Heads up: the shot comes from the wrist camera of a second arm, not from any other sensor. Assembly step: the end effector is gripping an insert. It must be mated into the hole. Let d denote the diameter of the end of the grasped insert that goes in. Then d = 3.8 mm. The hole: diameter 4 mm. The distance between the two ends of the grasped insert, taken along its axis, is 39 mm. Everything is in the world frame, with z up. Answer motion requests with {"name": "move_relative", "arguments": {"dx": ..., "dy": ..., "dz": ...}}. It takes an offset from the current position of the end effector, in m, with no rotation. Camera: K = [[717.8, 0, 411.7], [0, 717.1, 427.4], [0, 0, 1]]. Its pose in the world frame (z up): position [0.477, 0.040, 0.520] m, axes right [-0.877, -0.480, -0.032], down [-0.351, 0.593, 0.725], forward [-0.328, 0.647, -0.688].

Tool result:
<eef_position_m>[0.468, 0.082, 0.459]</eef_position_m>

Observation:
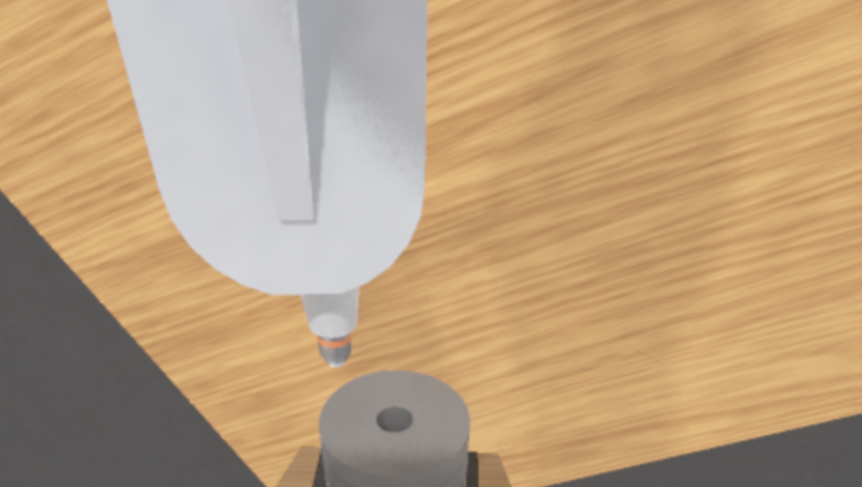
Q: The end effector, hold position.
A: {"name": "move_relative", "arguments": {"dx": 0.000, "dy": 0.000, "dz": 0.000}}
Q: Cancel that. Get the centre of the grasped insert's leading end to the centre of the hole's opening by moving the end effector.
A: {"name": "move_relative", "arguments": {"dx": -0.007, "dy": -0.002, "dz": 0.008}}
